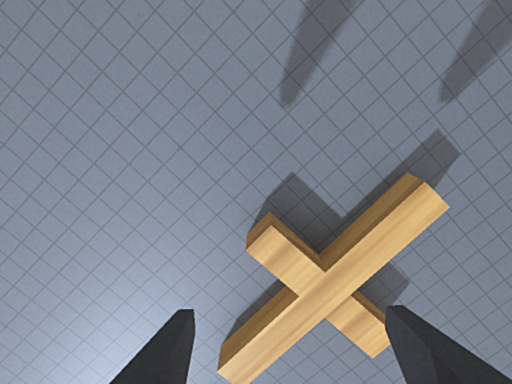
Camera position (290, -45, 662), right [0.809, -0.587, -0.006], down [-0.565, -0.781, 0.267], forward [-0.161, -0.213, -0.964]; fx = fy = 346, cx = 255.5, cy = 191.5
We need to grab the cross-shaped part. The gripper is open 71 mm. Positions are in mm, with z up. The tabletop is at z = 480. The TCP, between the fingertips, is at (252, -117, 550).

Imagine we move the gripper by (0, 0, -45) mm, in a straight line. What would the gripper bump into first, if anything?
Nothing

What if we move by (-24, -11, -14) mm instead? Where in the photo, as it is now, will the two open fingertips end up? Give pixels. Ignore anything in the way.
(173, 346) and (338, 343)

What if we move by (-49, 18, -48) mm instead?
(115, 285) and (252, 282)

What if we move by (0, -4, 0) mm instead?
(201, 327) and (390, 324)

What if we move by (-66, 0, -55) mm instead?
(120, 317) and (247, 315)
